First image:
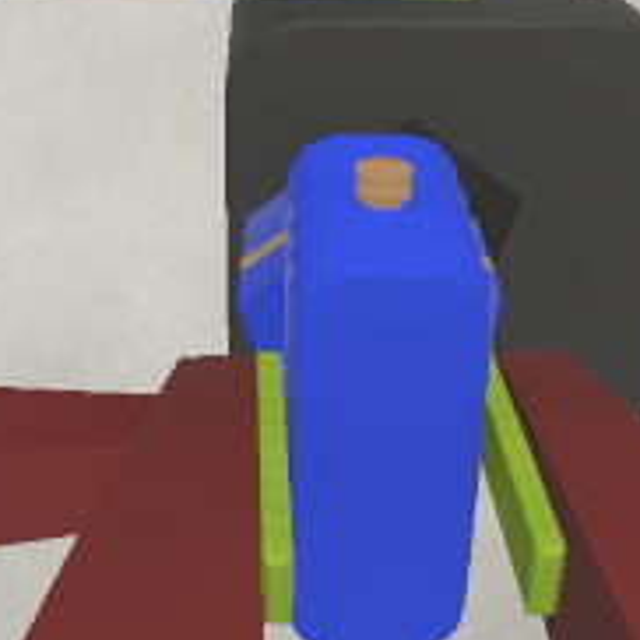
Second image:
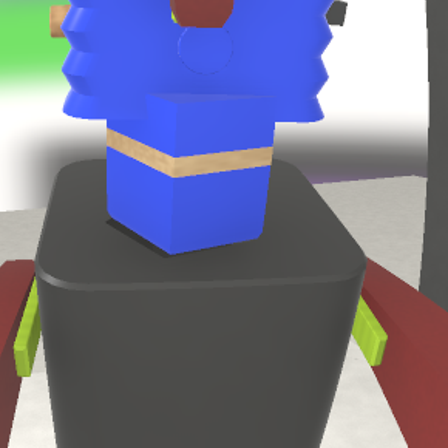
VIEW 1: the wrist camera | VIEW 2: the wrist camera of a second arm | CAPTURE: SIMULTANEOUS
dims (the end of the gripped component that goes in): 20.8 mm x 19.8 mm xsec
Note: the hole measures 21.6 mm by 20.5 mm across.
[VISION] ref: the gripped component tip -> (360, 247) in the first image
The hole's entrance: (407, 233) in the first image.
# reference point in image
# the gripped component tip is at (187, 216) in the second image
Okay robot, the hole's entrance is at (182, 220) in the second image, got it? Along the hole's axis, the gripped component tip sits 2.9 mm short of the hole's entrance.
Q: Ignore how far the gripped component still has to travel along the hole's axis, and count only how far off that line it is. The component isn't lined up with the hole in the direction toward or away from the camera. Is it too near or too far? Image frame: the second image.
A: Too near

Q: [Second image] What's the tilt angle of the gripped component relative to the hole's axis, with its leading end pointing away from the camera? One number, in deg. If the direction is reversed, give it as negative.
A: 1

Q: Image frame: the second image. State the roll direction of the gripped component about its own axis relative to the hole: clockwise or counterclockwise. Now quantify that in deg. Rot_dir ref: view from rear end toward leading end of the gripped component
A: 0°

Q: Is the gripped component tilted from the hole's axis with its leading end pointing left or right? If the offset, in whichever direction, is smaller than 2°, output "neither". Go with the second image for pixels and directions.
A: neither

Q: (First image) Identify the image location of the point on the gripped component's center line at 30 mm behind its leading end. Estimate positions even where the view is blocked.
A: (378, 416)

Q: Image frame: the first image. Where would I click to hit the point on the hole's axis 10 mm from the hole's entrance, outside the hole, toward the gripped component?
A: (420, 277)

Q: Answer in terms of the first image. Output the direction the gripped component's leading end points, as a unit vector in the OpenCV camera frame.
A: [0.07, -0.37, 0.93]

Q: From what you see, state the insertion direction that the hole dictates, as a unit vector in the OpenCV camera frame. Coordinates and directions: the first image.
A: [0.04, -0.35, 0.94]

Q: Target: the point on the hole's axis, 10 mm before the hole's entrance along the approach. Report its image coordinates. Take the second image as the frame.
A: (184, 156)

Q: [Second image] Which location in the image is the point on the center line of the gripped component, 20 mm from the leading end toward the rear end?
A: (195, 72)

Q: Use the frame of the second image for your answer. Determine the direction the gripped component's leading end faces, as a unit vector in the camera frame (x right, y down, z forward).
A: [-0.01, 0.90, 0.44]

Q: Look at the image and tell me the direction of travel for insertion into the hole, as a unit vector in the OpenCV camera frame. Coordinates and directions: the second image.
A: [0.01, 0.91, 0.41]

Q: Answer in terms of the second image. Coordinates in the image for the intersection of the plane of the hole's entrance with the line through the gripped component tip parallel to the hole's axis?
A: (186, 235)

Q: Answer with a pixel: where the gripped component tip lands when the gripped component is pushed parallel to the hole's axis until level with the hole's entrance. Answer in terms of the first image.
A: (357, 235)
